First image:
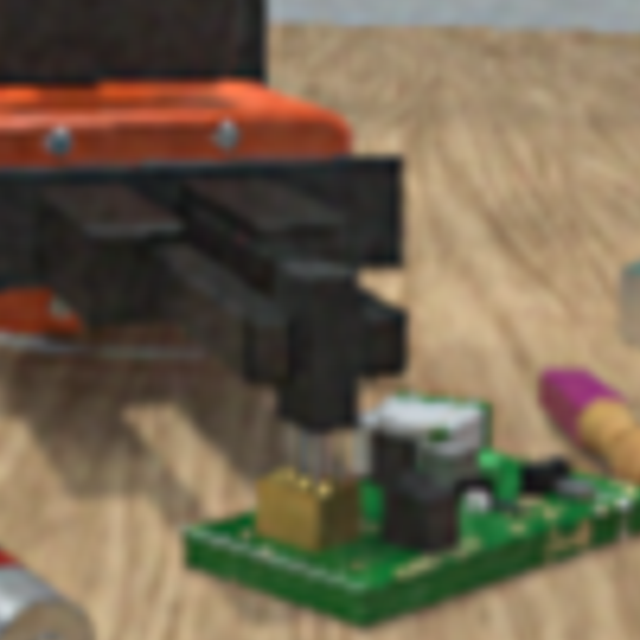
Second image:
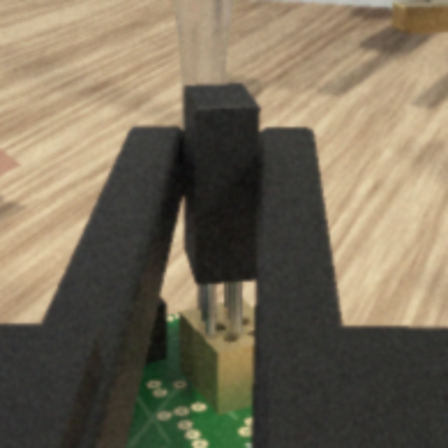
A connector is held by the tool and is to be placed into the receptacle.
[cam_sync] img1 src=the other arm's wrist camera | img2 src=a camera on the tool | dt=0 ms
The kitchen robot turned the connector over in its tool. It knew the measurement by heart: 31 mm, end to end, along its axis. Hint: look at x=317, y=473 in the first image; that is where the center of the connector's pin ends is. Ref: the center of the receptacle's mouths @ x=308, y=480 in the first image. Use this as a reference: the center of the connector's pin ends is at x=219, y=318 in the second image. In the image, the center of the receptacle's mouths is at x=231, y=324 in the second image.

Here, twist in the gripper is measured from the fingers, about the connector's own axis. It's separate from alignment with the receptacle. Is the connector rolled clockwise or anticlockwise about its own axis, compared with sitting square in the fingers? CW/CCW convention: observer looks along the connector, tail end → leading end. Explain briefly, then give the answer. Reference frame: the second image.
Across its leading end, its midline runs from x=202, y=320 to x=236, y=317
Square in the fingers, that would run from x=202, y=318 to x=236, y=318
So it's rolled about 11° anticlockwise
So: Anticlockwise

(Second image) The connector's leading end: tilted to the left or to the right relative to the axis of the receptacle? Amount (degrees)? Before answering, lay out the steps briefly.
Leading end at x=219, y=318
30 mm back along its center line: x=220, y=98
If it were straight, that would be at x=220, y=98
The difference has a component of 0.0 px to the left
At about 7.92 px/mm, that's 0.0 / 7.92 = 0.0 mm
Its tail end leans asin(0.0 / 30) = 0° that way
So: 0 degrees

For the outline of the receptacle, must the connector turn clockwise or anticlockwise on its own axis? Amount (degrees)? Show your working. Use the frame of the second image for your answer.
Across its leading end, its midline runs from x=202, y=320 to x=236, y=317
Matched to the receptacle, that would run from x=204, y=322 to x=235, y=315
So it's rolled about 15° clockwise
So: Anticlockwise, 15 degrees

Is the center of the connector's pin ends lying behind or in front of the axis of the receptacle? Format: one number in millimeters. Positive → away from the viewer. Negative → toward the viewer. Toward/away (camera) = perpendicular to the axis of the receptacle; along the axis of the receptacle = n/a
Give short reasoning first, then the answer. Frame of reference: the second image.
The second image: leading end at x=219, y=318, receptacle at x=231, y=324
The first image: leading end at x=317, y=473, receptacle at x=308, y=480
Let g be the gap along the axis, d the offset away from the second image's camera, and s the offset to the right in the second image
s ≈ -1.5 mm
In the second image it looks 0.7 mm out along the axis: 0.9 g + 0.44 d = 0.7
In the first image it looks 1.0 mm out along the axis: 0.96 g - 0.26 d - 0.09 s = 1.0
Solving: g = 0.9 mm, d = -0.2 mm
So: -0.2

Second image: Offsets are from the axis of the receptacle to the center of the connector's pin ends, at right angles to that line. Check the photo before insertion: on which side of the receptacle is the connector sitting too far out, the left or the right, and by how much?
The left, 1.5 mm

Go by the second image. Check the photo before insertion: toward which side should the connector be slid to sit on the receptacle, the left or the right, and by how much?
The right, 1.5 mm

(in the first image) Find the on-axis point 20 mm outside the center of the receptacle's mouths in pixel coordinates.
x=308, y=347

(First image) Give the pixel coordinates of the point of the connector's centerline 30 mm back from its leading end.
x=318, y=272

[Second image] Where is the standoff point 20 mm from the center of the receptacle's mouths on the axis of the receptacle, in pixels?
x=231, y=179

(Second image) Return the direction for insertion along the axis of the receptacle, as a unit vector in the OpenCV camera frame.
[-0.02, 0.98, 0.20]

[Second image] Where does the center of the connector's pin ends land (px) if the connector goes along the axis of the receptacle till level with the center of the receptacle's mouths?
x=219, y=324

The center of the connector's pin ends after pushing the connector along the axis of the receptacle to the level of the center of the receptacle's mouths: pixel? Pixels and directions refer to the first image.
x=317, y=479
